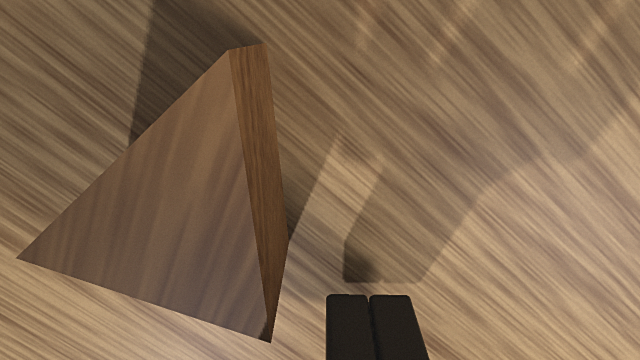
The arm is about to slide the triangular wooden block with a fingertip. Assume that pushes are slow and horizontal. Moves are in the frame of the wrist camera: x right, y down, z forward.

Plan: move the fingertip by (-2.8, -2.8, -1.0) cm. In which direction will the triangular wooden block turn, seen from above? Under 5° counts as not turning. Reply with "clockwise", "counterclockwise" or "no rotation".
clockwise

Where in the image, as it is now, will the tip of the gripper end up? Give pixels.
(236, 196)

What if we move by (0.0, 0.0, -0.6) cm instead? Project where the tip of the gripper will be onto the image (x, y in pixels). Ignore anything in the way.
(369, 324)
